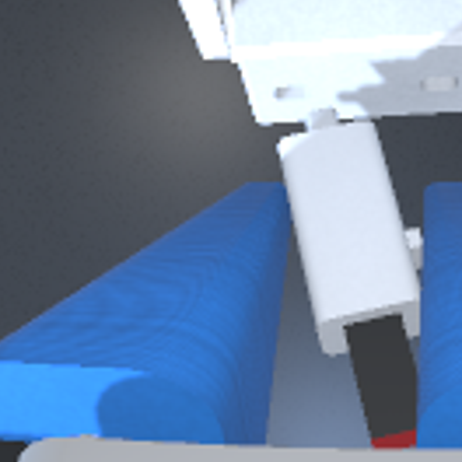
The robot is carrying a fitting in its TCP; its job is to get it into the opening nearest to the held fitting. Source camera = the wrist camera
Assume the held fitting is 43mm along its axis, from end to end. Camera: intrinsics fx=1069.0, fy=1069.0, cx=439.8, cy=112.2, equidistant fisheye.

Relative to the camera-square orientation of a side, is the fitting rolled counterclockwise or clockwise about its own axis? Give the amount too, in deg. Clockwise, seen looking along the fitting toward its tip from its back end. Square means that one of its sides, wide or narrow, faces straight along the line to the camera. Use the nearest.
Can't tell exactly from this view: somewhere between 23 degrees clockwise and 27 degrees counterclockwise. A closer look or another angle would help.

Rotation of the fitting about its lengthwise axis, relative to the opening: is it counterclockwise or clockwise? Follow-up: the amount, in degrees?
Hard to tell from this view: probably between 36 degrees clockwise and 14 degrees counterclockwise. A closer look or another angle would help.

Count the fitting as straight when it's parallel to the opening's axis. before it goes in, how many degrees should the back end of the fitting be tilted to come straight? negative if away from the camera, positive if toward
-10°

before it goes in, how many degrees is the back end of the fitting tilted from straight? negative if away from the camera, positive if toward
+10°

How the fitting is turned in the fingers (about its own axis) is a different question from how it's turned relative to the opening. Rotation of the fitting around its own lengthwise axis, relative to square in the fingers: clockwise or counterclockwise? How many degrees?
Hard to tell from this view: somewhere between 11 degrees clockwise and 39 degrees counterclockwise. I'd look again from closer, or from another side.

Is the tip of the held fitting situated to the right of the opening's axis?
yes

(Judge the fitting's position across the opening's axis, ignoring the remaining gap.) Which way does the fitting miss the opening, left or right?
right

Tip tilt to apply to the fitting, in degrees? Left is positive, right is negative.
-9°

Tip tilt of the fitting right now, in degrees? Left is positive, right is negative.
+9°

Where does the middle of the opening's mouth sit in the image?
x=292, y=93

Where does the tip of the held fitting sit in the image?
x=320, y=115

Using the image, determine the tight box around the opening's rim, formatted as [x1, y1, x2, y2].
[274, 85, 310, 100]

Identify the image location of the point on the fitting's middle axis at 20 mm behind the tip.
x=353, y=250

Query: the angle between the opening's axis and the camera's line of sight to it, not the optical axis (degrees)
59

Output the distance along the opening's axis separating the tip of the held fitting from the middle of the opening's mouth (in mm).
3

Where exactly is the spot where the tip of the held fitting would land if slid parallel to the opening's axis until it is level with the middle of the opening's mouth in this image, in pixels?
x=320, y=92

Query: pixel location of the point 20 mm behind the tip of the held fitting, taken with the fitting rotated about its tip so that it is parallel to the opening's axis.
x=324, y=267
